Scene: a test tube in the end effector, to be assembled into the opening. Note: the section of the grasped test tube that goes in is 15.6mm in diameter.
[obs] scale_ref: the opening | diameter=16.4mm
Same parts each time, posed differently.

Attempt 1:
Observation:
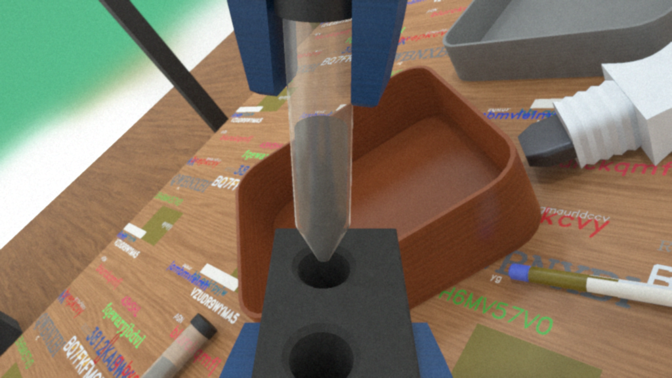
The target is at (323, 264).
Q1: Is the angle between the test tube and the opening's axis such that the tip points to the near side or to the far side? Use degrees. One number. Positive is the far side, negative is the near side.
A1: 0

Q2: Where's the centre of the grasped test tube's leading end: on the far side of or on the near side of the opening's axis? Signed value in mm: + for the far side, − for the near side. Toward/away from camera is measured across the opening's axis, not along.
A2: 0.0
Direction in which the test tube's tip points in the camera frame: [0.00, 0.82, 0.58]

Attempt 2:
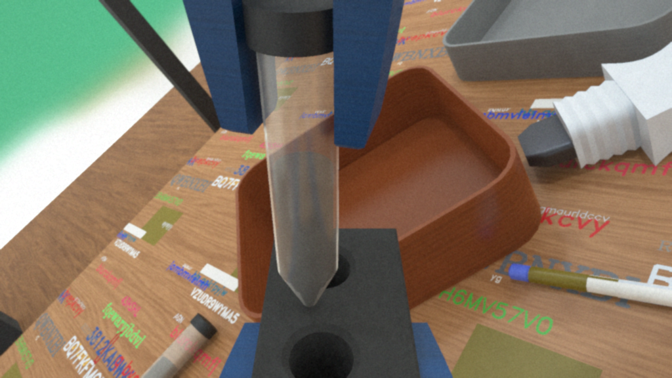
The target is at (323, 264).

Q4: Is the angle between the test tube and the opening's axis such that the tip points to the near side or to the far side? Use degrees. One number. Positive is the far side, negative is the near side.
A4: 0

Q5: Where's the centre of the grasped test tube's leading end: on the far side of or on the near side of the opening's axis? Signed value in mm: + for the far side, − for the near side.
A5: -15.7
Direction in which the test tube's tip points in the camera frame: [0.00, 0.82, 0.58]

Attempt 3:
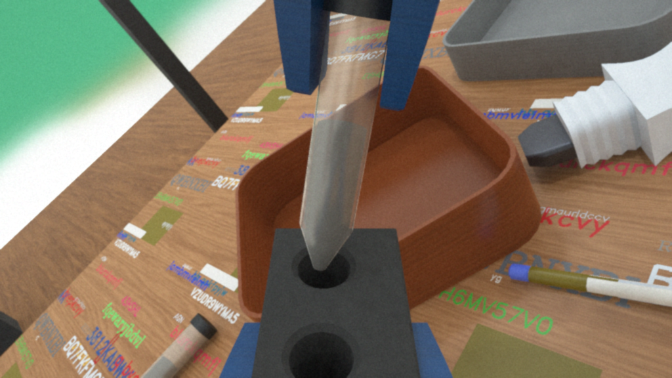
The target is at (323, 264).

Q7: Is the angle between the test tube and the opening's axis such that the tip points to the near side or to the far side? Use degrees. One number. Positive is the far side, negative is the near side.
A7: -13

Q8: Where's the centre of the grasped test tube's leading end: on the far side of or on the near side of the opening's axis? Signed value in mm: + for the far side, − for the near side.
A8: -1.6
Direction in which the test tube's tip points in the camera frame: [-0.15, 0.92, 0.37]

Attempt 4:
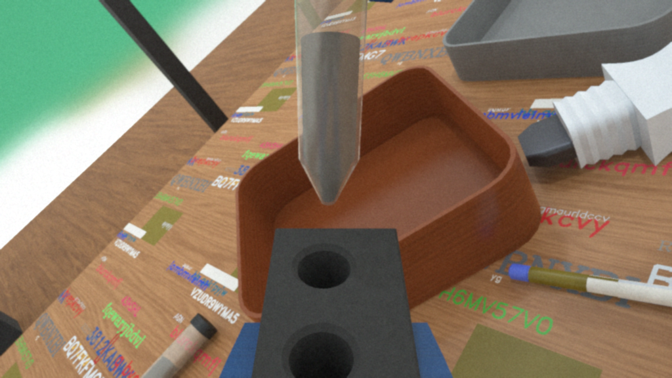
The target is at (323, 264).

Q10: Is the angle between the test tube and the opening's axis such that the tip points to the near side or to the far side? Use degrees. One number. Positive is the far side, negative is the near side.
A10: -2

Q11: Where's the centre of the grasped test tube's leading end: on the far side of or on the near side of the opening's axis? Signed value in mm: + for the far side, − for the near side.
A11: -0.5
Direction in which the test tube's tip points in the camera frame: [-0.02, 0.84, 0.55]

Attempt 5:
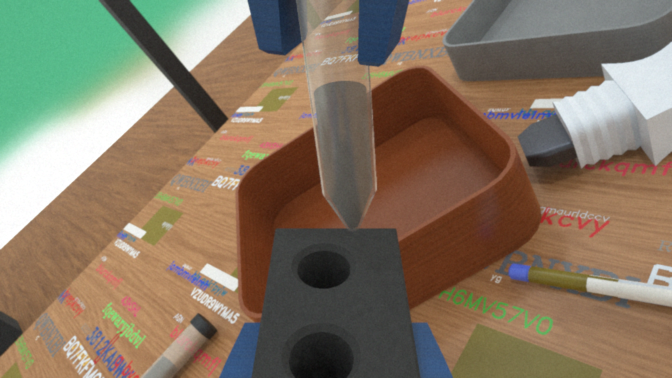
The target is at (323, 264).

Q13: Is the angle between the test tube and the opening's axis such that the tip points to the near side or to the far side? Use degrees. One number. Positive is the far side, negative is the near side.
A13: -1

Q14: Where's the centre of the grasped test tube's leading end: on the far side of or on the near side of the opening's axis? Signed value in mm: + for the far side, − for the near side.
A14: 5.9
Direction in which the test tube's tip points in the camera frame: [0.10, 0.83, 0.56]

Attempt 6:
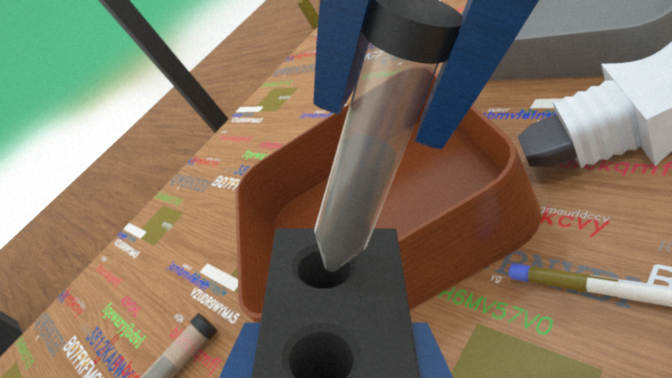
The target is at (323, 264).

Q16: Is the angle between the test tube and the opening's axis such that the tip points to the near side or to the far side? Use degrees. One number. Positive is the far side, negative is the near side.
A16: 5

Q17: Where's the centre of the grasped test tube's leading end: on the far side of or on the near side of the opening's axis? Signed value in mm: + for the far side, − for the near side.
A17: -1.4
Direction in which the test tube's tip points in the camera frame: [-0.22, 0.75, 0.62]
